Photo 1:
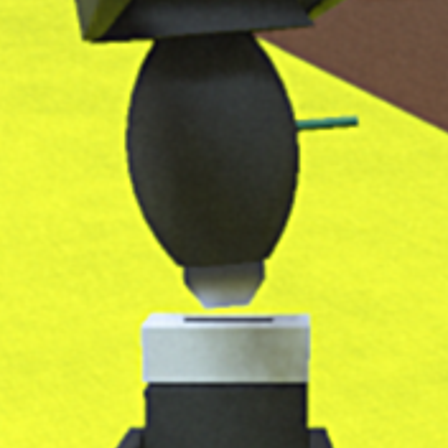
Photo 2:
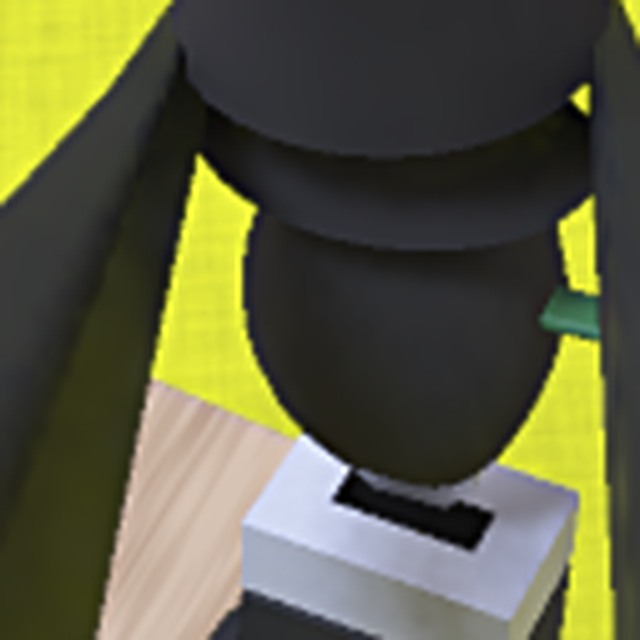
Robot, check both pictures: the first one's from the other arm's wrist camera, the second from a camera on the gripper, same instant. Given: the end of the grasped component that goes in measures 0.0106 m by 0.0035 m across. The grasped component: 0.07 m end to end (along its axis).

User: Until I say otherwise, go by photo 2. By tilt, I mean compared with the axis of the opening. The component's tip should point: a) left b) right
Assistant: a
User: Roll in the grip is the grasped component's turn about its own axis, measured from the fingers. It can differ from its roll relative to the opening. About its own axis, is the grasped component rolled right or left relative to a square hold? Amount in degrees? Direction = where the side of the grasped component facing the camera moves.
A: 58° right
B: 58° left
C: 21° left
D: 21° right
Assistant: C
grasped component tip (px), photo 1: x=227, y=306
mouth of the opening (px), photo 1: x=228, y=320
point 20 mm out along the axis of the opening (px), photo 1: x=226, y=160
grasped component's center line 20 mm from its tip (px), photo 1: x=213, y=147
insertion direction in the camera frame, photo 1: [0.00, 0.97, 0.23]
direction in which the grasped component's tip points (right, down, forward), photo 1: [0.08, 0.96, 0.27]
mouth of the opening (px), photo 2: x=413, y=507
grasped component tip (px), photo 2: x=414, y=488
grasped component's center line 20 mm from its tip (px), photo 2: x=405, y=287
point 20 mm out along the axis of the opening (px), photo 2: x=429, y=307
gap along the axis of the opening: 0.18 cm
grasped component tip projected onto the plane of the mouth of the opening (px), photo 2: x=413, y=505
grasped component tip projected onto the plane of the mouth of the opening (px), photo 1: x=227, y=320
